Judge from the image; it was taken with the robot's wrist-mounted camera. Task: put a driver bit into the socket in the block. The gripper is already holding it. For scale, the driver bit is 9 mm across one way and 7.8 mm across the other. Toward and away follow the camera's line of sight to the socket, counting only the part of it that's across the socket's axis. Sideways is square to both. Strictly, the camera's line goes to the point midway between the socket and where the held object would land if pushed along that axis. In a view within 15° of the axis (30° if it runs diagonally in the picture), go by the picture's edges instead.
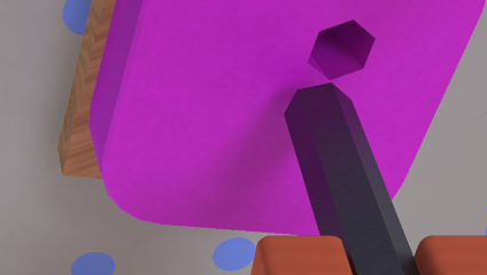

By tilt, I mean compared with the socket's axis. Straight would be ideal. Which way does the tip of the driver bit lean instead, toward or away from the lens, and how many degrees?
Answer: Toward the lens, 3°
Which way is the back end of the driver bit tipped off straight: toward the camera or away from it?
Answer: The back end is tipped away from the camera.
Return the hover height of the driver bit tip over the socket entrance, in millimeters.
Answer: 3
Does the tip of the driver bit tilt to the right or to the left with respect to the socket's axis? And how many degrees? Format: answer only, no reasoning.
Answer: 10° right
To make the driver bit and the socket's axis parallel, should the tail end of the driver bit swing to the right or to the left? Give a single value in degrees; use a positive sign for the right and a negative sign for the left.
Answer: 10
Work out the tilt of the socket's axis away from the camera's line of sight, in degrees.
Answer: 38
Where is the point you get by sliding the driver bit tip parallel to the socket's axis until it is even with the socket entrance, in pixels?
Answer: (308,92)
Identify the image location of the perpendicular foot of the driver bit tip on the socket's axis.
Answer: (350,62)
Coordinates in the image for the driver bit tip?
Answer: (316,104)
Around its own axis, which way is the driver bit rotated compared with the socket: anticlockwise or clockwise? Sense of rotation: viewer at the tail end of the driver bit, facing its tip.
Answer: clockwise
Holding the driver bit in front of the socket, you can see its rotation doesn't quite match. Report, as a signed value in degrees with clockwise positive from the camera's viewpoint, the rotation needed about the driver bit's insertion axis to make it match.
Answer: -2 degrees
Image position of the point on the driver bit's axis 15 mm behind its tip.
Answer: (345,186)
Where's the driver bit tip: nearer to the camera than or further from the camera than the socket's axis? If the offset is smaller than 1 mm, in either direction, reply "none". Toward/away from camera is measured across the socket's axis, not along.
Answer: further
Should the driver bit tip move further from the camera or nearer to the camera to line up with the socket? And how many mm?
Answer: 3 mm nearer
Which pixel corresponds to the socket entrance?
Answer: (341,50)
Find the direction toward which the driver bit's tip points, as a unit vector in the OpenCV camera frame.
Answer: [0.00, -0.61, 0.79]
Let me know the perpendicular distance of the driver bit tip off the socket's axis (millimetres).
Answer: 7
